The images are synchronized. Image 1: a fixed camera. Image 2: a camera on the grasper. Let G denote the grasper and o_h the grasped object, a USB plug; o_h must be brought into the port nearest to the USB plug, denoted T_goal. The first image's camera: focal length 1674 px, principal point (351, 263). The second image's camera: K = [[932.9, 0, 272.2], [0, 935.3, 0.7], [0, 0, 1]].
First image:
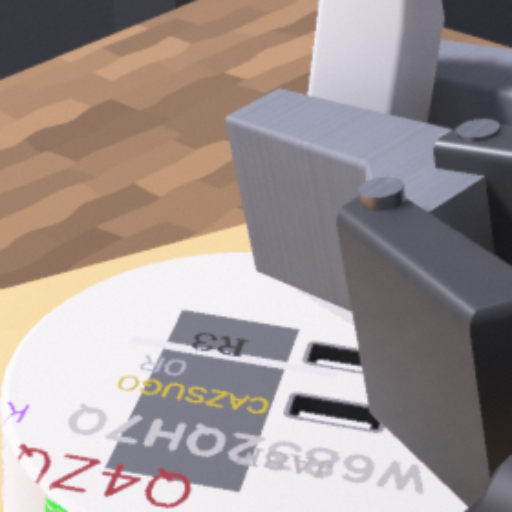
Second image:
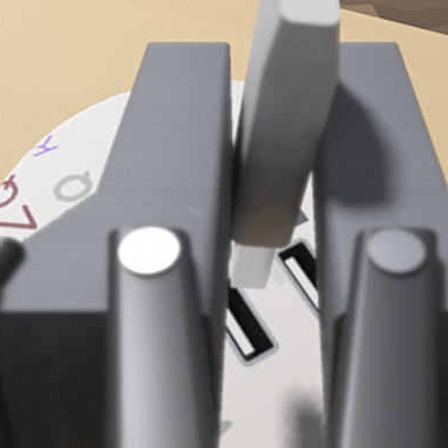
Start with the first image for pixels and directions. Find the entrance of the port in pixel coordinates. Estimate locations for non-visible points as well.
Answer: (336, 412)
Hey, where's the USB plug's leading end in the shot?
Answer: (339, 305)
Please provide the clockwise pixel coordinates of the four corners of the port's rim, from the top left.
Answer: (294, 394), (383, 410), (378, 430), (287, 414)
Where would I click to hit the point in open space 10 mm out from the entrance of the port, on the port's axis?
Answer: (342, 350)
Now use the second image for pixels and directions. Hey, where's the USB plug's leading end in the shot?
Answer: (249, 246)
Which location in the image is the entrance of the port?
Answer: (237, 318)
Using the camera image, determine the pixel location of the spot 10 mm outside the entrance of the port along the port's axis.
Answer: (245, 281)
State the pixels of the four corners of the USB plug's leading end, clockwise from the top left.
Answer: (233, 205), (266, 208), (265, 290), (230, 288)
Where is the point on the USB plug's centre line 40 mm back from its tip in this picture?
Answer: (295, 42)
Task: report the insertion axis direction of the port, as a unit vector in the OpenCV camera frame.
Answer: [-0.13, 0.73, 0.67]
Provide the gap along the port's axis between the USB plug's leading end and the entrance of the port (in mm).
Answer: 16.7 mm
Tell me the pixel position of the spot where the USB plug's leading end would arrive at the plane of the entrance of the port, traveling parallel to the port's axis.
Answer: (236, 311)
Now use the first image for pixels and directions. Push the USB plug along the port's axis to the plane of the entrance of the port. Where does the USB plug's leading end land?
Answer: (328, 409)
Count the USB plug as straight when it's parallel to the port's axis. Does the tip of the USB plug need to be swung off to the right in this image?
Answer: Yes.
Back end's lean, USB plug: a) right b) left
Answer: a
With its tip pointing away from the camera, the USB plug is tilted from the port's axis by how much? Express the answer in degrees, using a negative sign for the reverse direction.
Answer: 1
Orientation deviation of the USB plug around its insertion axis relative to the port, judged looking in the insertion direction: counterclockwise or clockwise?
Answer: clockwise
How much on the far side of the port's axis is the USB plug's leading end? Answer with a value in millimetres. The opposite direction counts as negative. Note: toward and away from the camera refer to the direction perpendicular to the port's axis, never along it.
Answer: 0.5
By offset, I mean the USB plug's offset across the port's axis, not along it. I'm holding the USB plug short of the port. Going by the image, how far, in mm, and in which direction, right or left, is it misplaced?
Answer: 1.0 mm, left
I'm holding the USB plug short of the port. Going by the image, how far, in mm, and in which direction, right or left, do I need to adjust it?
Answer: 1.0 mm, right
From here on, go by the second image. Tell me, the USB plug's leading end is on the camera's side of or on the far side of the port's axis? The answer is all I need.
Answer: Far side
